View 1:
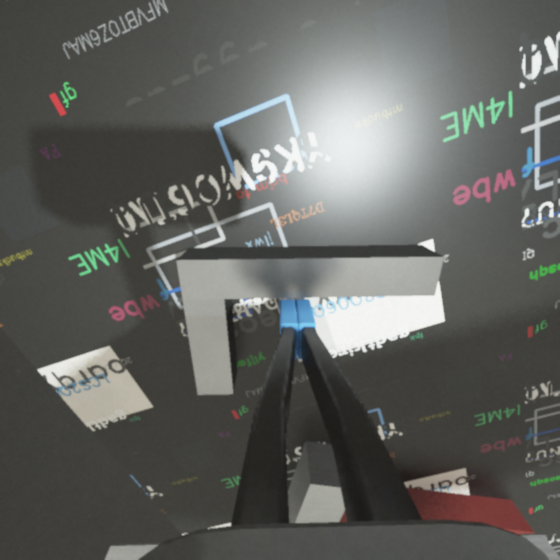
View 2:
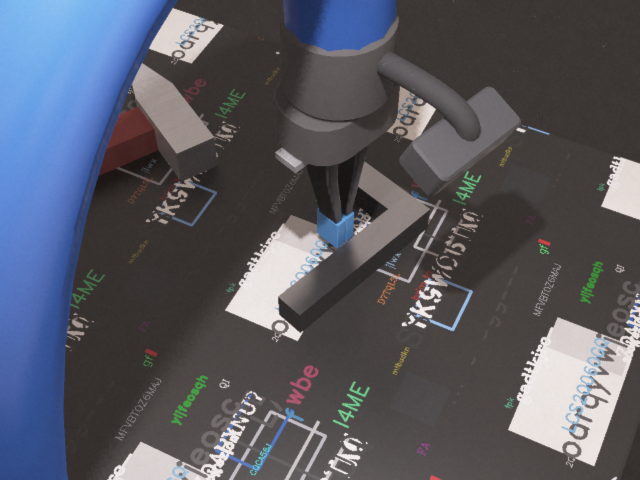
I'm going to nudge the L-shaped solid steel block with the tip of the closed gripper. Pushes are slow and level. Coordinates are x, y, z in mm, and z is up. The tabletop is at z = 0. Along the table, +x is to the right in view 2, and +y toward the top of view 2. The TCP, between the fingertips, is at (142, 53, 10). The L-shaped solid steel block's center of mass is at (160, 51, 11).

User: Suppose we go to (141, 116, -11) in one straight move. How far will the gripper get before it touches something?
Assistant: About 33 mm
